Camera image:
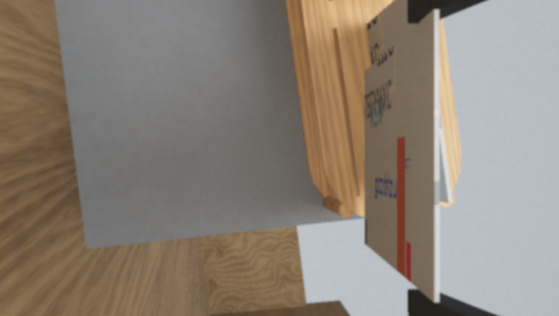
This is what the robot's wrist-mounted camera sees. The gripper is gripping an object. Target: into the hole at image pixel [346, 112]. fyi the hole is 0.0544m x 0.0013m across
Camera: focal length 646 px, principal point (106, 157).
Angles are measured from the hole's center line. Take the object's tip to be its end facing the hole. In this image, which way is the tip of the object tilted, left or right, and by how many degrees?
Right, 5 degrees
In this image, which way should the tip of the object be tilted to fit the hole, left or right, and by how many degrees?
Left, 5 degrees
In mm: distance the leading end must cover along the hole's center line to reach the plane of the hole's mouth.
Can't tell exactly from nearly end-on: about 0 to 18 mm. A look from the side would settle it.
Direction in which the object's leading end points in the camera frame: [0.24, 0.00, 0.97]
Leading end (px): (366, 157)
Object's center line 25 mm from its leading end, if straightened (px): (387, 157)
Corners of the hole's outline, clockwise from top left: (332, 31), (337, 30), (359, 193), (355, 193)
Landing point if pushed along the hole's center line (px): (363, 157)
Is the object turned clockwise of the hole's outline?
Yes.
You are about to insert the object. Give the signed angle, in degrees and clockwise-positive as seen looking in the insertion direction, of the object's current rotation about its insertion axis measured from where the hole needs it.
+7°
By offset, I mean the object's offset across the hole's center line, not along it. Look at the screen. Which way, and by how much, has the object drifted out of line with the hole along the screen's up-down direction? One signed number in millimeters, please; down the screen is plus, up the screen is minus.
+14.6 mm
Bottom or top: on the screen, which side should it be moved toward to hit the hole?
top
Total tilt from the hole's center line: 5°
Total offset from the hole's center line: 15.5 mm
